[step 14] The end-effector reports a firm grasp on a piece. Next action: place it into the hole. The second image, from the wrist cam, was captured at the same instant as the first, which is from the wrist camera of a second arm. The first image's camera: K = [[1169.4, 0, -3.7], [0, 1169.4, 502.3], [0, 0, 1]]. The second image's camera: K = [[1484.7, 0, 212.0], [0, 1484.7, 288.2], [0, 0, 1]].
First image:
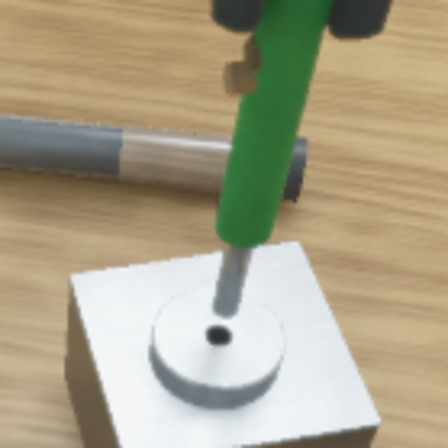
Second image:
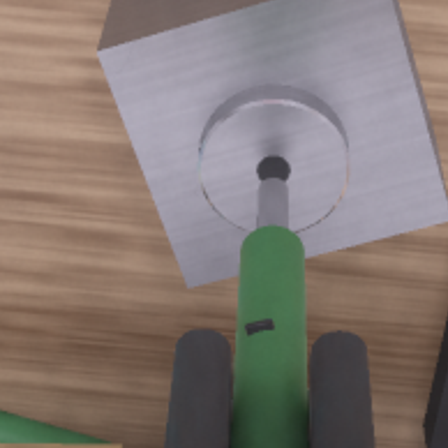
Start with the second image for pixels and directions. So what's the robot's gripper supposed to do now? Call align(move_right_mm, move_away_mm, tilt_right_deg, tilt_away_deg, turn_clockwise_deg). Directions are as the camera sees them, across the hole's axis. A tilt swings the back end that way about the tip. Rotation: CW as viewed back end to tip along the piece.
align(0.0, 0.0, 0, 0, 0)
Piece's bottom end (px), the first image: (224, 309)
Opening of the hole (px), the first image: (218, 335)
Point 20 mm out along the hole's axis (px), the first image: (244, 223)
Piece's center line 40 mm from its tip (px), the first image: (287, 38)
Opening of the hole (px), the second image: (273, 170)
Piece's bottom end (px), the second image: (273, 191)
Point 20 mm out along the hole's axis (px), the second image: (272, 256)
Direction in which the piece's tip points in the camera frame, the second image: [0.04, -0.52, 0.85]
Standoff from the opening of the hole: 5 mm
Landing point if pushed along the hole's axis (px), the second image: (273, 170)
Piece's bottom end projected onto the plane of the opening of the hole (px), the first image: (218, 335)
